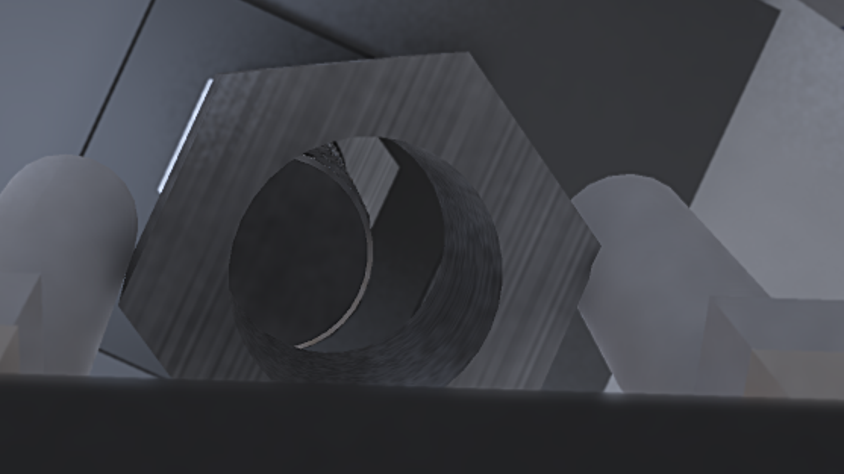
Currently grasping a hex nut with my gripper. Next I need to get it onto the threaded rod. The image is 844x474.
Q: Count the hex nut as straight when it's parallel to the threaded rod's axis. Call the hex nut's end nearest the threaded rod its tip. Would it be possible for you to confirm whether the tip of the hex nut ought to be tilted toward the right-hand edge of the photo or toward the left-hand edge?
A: It ought to be tilted toward the right-hand edge.
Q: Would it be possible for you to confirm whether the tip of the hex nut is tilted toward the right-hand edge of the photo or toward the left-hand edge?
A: It is tilted toward the left-hand edge.
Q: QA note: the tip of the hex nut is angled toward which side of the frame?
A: Left
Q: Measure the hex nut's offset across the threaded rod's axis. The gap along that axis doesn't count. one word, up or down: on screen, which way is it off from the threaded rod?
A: up
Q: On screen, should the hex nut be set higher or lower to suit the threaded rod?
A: lower
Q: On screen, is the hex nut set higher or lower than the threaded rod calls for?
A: higher
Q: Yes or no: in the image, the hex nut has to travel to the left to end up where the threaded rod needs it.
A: Yes
